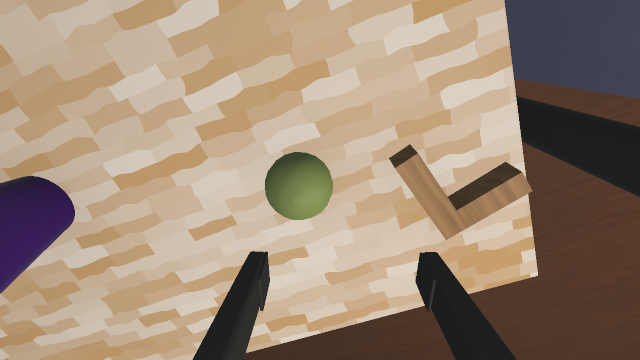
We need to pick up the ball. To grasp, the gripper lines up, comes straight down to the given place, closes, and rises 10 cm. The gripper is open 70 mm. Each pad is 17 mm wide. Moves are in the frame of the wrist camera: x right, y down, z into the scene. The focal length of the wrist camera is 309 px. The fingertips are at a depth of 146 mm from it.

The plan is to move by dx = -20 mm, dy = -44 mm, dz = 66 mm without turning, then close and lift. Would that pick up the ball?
Yes

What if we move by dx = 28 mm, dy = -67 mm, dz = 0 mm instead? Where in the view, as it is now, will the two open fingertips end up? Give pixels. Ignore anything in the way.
[328, 124] and [476, 125]

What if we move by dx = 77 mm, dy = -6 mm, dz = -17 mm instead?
[445, 263] and [614, 263]

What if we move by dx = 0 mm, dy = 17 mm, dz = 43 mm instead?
[280, 274] and [395, 275]

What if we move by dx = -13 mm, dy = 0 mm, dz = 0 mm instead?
[241, 265] and [389, 266]

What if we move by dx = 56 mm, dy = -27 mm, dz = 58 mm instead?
[367, 200] and [473, 200]

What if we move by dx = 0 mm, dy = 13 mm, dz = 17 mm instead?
[274, 282] and [407, 282]

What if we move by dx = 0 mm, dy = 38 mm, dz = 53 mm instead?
[282, 302] and [391, 303]

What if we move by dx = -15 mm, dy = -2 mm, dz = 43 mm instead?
[255, 242] and [370, 243]
